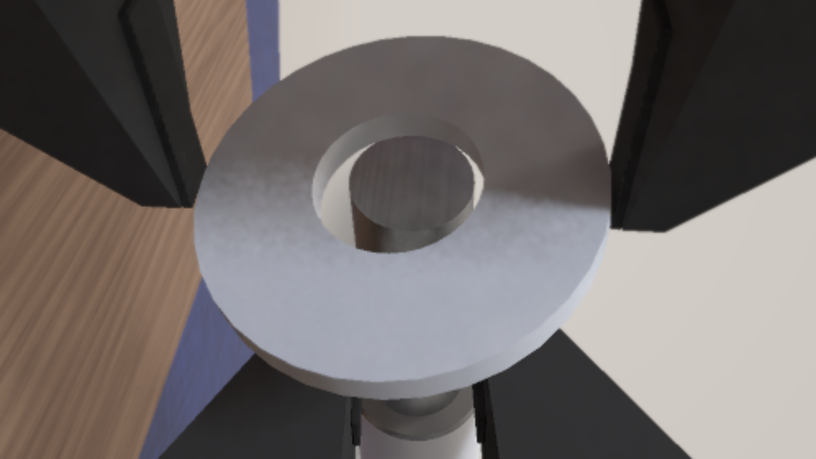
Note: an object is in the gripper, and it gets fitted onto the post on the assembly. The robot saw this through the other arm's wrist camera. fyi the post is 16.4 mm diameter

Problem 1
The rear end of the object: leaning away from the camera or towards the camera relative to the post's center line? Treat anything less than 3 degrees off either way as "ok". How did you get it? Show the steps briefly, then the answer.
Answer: Leading end at x=402, y=200
10 mm back along its center line: x=388, y=142
If it were straight, that would be at x=400, y=138
The difference has a component of 2.9 px towards the camera
At about 7.26 px/mm, that's 2.9 / 7.26 = 0.4 mm
Its rear end leans asin(0.4 / 10) = 2° that way, so its leading end points away from the camera
=> ok

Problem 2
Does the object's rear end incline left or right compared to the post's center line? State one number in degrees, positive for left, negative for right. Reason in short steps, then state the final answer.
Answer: Leading end at x=402, y=200
10 mm back along its center line: x=388, y=142
If it were straight, that would be at x=400, y=138
The difference has a component of 11.9 px left
At about 9.83 px/mm, that's 11.9 / 9.83 = 1.2 mm
Its rear end leans asin(1.2 / 10) = 7° that way, so its leading end points right
=> 7

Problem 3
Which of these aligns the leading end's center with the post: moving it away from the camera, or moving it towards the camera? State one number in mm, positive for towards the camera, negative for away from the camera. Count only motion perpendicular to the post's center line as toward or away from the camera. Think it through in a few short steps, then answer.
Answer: Leading end at x=402, y=200, post at x=411, y=179
Gap along the axis ≈ 10.7 mm
Pushed straight on, it lands at x=405, y=256
Its miss has a component of 76.5 px towards the camera
Scale that way ≈ 6.47 px/mm
Offset = 76.5 / 6.47 = 11.8 mm
=> -11.8

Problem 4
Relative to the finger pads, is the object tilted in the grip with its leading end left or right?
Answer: Right
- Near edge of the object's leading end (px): x=409, y=399
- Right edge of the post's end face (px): x=474, y=177
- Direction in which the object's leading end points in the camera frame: [0.15, 0.69, 0.71]
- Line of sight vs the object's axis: 37 degrees
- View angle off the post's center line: 40 degrees
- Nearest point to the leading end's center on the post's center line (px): x=410, y=122
